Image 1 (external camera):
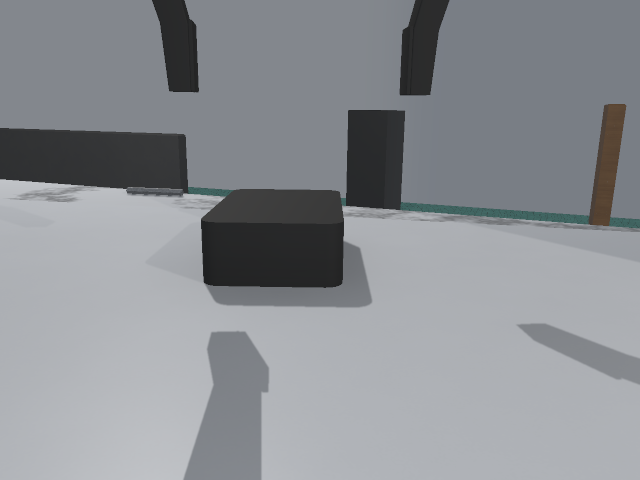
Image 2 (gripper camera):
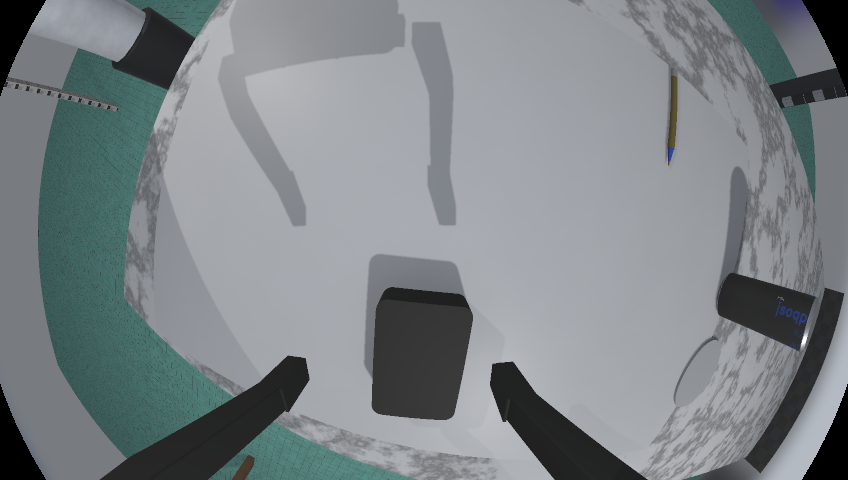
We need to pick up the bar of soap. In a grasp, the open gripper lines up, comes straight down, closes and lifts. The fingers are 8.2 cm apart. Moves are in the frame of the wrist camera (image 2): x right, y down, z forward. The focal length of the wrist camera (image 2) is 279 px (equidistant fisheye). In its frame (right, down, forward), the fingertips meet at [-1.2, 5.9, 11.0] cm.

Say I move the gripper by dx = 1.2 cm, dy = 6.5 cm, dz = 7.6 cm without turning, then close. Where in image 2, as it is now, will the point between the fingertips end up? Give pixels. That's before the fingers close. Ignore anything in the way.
[424, 403]

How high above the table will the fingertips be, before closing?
0.7 cm

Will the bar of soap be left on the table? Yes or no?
Yes
